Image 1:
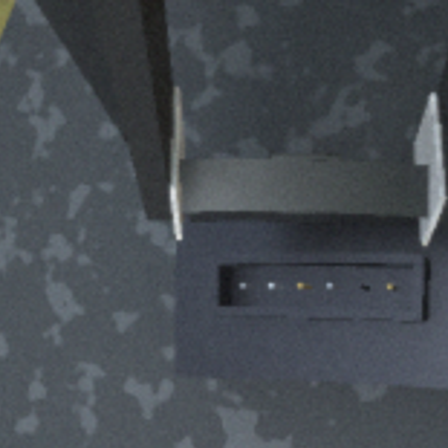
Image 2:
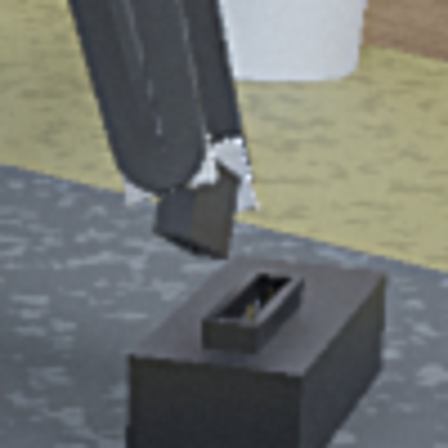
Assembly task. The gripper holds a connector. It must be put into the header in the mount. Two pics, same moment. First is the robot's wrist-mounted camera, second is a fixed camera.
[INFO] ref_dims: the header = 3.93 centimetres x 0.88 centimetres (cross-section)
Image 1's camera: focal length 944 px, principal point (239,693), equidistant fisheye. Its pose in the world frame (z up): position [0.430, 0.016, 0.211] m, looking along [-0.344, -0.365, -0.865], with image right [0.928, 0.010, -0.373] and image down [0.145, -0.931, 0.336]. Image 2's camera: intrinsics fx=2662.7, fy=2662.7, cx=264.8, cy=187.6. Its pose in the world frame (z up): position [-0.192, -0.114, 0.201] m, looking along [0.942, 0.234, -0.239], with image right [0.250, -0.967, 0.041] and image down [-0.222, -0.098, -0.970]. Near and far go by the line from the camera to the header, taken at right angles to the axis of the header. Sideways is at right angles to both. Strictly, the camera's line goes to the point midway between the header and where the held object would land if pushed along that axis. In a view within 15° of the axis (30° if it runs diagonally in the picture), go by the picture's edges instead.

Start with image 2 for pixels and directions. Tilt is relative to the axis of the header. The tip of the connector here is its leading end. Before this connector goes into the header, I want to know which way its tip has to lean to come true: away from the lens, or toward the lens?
Away from the lens

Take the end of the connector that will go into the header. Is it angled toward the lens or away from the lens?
Toward the lens

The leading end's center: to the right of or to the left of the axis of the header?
Left

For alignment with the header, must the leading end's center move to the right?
Yes

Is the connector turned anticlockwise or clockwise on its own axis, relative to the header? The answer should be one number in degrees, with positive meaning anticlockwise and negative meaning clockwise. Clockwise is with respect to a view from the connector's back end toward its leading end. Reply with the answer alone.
0

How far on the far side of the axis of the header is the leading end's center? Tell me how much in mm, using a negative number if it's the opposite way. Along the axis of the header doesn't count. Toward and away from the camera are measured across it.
4

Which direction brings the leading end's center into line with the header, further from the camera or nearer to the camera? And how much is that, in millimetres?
Nearer, 4 mm

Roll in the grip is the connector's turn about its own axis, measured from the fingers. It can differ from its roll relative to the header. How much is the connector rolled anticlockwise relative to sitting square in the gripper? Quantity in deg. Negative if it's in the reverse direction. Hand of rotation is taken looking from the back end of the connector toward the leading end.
0

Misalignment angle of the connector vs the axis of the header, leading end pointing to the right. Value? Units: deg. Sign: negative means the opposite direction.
-7

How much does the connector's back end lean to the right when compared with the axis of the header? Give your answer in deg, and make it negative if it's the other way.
7
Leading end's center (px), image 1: (298,200)
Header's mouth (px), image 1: (312,285)
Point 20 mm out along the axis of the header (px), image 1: (276,277)
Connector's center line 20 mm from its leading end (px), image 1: (305,185)
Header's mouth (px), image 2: (254,296)
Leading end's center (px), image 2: (191,247)
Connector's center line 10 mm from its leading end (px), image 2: (198,204)
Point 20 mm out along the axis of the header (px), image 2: (258,211)
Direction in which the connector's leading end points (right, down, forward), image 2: [-0.16, 0.98, -0.12]
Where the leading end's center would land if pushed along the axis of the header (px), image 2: (189,289)
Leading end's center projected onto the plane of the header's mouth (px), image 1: (314,207)
